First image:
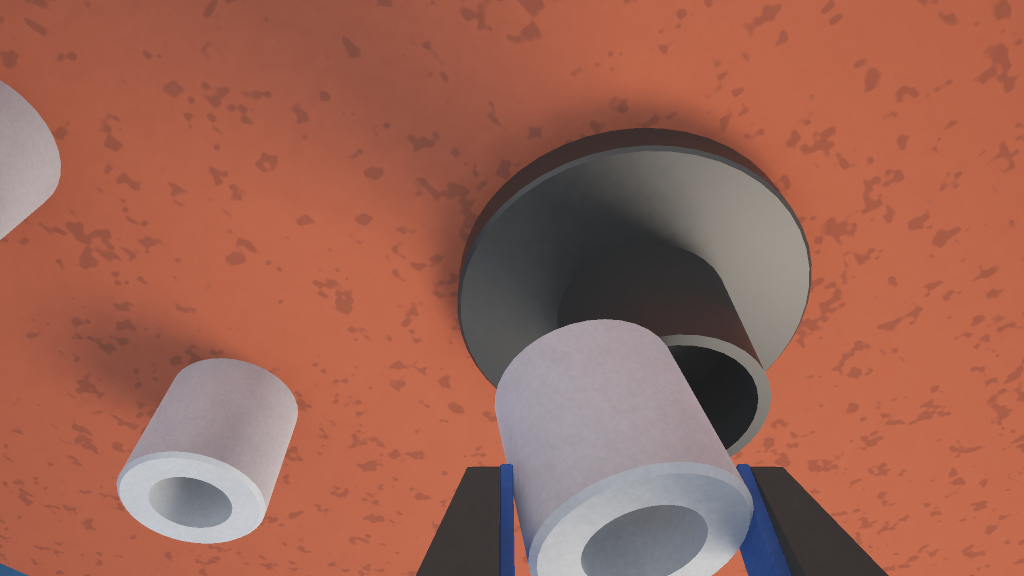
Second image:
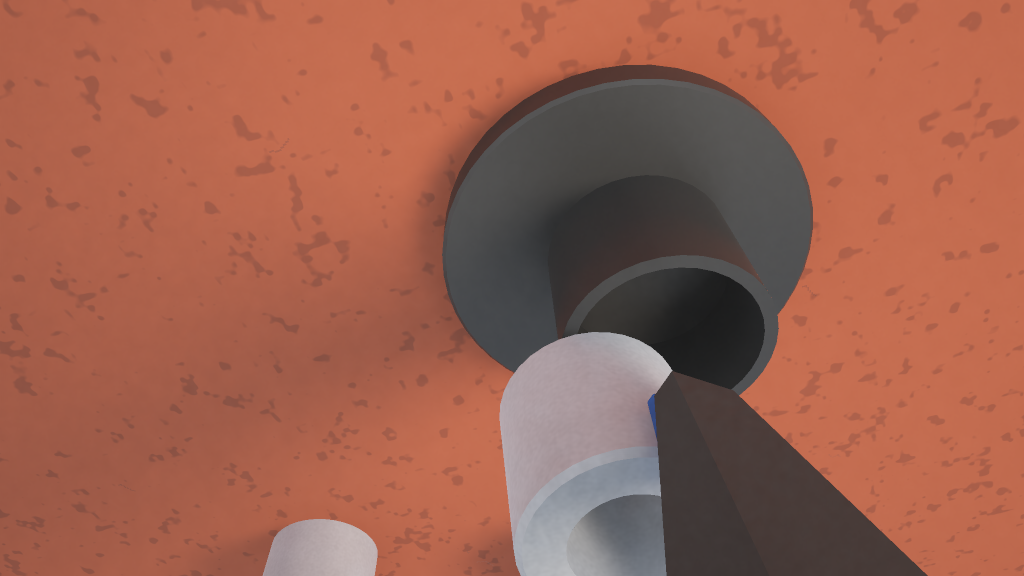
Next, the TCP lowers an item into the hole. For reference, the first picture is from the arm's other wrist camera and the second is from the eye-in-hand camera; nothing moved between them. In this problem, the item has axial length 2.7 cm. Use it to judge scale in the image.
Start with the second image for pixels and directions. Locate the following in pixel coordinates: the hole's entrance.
[668, 347]

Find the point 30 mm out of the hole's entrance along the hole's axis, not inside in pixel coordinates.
[725, 511]

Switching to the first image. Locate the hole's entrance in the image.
[668, 412]

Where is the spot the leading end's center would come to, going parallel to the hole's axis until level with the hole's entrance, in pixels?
[584, 382]

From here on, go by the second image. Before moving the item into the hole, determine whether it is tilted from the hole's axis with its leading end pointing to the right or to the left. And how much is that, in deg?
Left, 5°

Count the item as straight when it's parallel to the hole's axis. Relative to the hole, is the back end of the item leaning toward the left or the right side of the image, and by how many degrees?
Toward the right side, 5 degrees

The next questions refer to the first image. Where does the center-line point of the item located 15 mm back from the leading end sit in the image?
[614, 468]

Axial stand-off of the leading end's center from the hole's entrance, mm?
2.5 mm

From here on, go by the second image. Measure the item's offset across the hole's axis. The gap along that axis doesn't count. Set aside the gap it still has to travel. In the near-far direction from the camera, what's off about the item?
It's too far from the camera.

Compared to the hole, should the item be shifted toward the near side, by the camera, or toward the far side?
Toward the near side, 7.1 mm.

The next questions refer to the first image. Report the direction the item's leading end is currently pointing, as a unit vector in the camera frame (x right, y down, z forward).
[-0.17, -0.56, 0.81]

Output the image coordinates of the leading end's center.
[586, 393]

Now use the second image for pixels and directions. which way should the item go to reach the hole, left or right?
right

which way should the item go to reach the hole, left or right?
right

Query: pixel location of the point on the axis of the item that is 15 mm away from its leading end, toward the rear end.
[610, 475]

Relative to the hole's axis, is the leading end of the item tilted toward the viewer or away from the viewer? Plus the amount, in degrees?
Away, 8°

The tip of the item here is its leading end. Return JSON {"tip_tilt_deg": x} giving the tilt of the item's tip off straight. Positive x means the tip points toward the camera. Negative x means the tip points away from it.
{"tip_tilt_deg": -8}

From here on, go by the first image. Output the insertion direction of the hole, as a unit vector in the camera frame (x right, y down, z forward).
[-0.01, -0.58, 0.82]

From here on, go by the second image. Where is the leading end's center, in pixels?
[589, 411]

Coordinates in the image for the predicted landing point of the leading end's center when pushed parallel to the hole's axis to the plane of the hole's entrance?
[587, 400]

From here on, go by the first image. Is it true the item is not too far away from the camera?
Yes

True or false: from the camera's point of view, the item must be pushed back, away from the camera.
True
